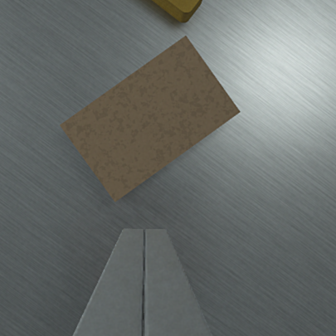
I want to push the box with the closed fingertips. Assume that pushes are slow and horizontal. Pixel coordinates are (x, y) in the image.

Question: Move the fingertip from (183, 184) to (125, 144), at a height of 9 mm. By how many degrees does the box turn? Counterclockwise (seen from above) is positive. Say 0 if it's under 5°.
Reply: -31
